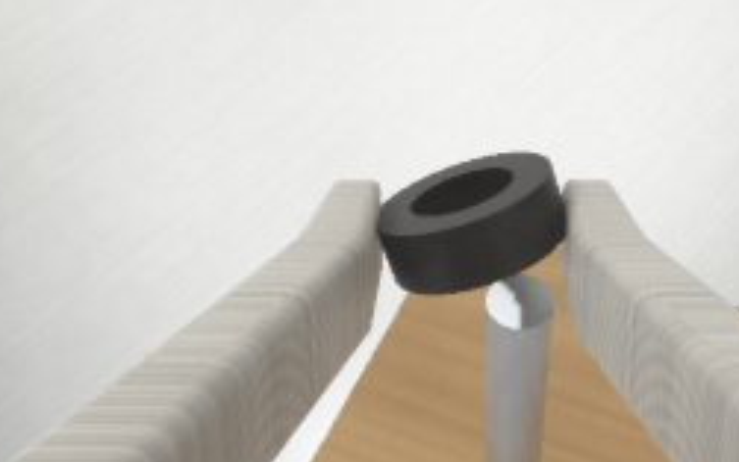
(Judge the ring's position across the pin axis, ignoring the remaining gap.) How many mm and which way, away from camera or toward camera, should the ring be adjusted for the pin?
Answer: 0.9 mm toward the camera.
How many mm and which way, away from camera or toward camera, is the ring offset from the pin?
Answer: 0.9 mm away from the camera.
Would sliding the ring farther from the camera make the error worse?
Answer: Yes
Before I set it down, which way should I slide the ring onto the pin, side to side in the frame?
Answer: Right
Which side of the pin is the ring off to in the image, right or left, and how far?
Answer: Left, 4.2 mm
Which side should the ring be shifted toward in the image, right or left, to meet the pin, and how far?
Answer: Right, 4.2 mm
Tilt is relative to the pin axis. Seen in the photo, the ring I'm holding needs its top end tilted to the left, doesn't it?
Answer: No
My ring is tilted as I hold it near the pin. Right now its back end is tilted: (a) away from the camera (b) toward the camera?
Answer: a
